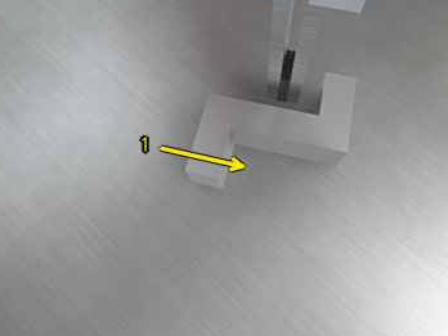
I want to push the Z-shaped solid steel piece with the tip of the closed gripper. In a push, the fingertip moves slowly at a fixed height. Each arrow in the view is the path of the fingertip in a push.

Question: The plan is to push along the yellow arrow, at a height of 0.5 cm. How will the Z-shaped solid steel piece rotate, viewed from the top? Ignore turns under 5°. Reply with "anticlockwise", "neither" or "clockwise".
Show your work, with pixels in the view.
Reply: The push goes from (161, 148) to (242, 166).
In the view, it goes mostly right.
The center of mass is at (274, 130). Projected to the push's height, it's at (273, 134).
The push's line passes below the center of mass.
Pushing right, below the center of mass, turns it counterclockwise.
Answer: anticlockwise
